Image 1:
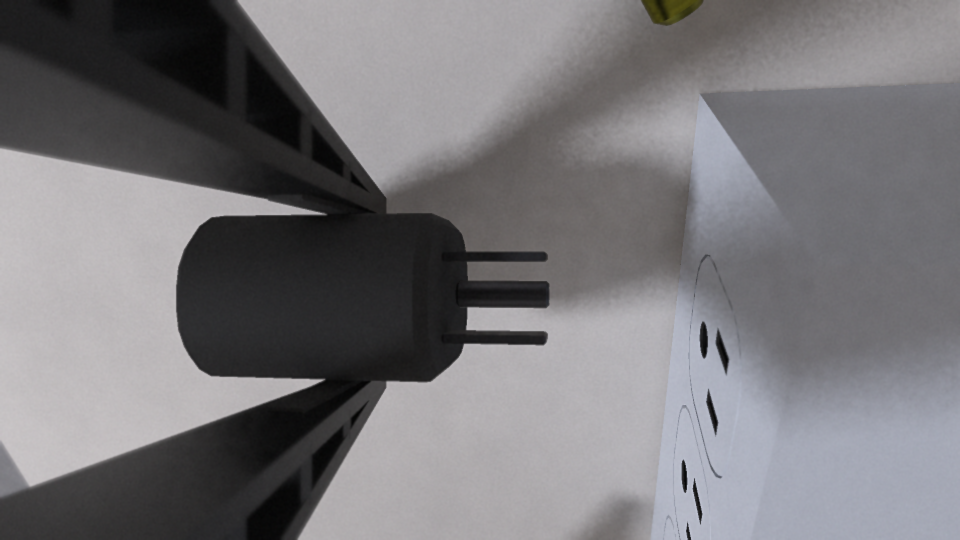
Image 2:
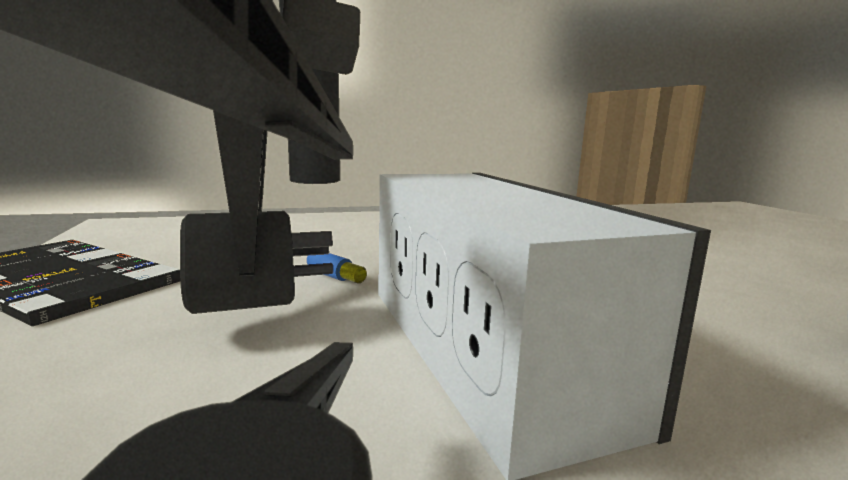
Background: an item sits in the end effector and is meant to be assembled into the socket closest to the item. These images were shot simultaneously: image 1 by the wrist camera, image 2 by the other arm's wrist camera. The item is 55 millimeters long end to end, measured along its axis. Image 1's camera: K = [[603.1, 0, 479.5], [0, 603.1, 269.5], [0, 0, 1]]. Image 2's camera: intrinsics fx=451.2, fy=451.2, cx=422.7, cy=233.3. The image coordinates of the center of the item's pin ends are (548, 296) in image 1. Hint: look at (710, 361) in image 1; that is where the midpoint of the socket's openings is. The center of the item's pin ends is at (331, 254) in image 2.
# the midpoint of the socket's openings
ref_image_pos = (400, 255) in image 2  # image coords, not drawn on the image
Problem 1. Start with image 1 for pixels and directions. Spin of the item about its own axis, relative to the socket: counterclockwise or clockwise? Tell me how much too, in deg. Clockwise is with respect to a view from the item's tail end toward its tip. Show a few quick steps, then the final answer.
Across its tip, its midline runs from (548, 252) to (548, 339)
Matched to the socket, that would run from (547, 258) to (549, 330)
So it's rolled about 31° counterclockwise
Final answer: 31° counterclockwise
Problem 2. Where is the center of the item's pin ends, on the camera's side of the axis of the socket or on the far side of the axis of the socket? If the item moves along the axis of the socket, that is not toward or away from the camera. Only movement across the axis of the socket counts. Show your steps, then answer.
Image 1: tip at (548, 296), socket at (710, 361)
Image 2: tip at (331, 254), socket at (400, 255)
Let g be the gap along the axis, d the offset away from image 1's camera, and s the offset downward in image 1
s ≈ -10.4 mm
In image 1 it looks 24.6 mm out along the axis: 0.98 g + 0.21 d + 0.01 s = 24.6
In image 2 it looks -2.3 mm across the axis (down is positive): 0.95 d - 0.33 s = -2.3
Solving: g = 26.5 mm, d = -6.0 mm
Final answer: camera's side
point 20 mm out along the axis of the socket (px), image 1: (588, 359)
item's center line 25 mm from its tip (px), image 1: (400, 295)
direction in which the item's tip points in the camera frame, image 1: [0.99, 0.00, -0.15]
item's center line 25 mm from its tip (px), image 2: (268, 258)
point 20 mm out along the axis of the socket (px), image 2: (352, 258)
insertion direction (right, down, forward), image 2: [0.94, -0.05, 0.34]
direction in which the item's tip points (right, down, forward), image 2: [0.94, -0.05, 0.34]
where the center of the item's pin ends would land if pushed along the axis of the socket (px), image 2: (392, 250)
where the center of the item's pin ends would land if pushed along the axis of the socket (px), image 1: (717, 297)
